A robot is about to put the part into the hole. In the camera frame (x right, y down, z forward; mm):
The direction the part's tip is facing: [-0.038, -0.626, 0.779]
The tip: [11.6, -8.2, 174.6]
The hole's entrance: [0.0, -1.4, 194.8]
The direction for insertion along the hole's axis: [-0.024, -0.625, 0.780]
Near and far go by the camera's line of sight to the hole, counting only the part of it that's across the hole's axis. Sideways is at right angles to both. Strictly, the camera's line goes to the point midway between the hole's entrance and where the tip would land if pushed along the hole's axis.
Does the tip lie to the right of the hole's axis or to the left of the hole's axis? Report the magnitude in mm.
Right, 12.7 mm
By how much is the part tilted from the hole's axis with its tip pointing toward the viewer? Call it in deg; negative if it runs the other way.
0
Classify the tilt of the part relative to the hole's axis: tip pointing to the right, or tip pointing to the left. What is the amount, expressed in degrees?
Left, 1°
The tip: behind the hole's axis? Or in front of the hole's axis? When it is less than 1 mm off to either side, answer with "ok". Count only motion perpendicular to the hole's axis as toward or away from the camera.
In front
